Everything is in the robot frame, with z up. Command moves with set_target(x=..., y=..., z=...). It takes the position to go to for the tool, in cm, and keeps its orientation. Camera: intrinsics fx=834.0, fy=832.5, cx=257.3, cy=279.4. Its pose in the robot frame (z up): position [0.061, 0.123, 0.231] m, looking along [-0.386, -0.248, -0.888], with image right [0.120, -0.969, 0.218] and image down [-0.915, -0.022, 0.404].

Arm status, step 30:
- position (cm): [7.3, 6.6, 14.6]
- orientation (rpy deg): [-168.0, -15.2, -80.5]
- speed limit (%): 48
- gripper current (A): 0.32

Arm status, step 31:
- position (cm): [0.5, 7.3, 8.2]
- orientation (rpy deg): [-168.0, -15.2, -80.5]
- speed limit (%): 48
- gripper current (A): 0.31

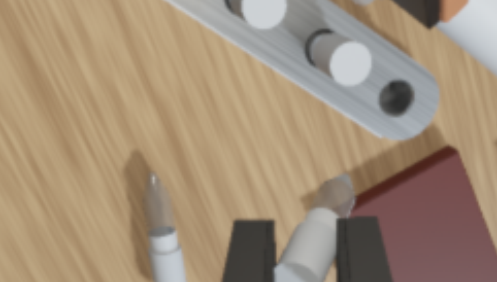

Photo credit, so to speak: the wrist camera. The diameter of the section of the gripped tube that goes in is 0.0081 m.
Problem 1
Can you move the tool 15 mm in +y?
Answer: set_target(x=0.5, y=8.8, z=8.2)

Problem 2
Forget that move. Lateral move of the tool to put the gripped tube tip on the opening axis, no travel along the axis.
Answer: set_target(x=1.7, y=5.0, z=8.2)
